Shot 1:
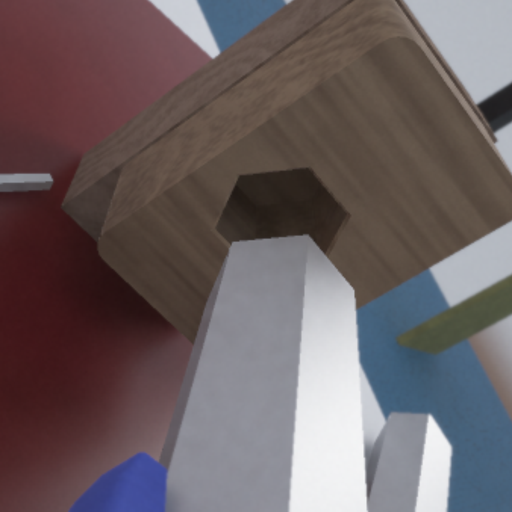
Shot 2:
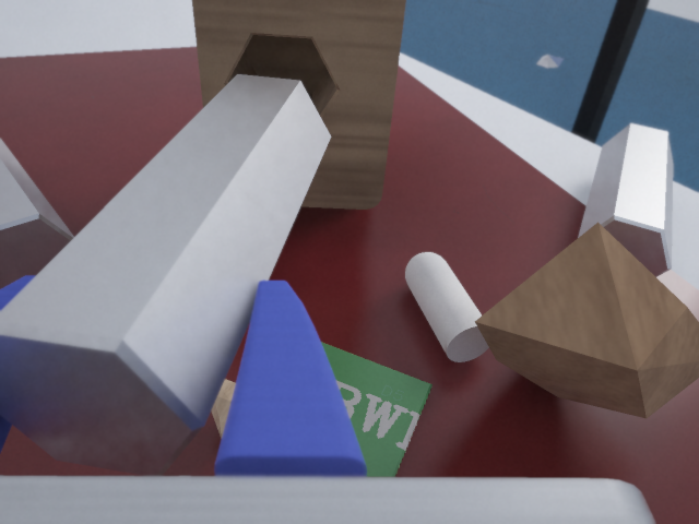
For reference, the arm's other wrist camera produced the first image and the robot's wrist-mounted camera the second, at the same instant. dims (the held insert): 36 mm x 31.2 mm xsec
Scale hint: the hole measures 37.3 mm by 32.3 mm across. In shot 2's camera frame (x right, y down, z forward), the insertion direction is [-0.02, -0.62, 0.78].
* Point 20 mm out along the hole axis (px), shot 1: [282, 266]
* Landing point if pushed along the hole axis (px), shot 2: [280, 88]
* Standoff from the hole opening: 31.1 mm
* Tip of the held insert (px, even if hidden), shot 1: [279, 293]
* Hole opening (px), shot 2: [282, 86]
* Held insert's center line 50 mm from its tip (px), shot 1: [261, 435]

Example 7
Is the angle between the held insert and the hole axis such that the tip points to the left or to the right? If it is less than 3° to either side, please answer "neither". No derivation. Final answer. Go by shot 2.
Right
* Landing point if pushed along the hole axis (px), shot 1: [277, 223]
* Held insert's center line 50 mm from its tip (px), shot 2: [212, 218]
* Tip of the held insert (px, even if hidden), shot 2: [272, 128]

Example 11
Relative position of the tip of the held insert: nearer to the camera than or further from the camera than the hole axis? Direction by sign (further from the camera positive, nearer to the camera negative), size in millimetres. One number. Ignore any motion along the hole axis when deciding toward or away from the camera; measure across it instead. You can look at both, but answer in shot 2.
0.9

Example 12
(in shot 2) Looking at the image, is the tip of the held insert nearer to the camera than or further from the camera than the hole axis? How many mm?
Further, 0.9 mm
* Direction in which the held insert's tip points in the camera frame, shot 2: [0.15, -0.59, 0.79]
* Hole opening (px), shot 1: [280, 223]
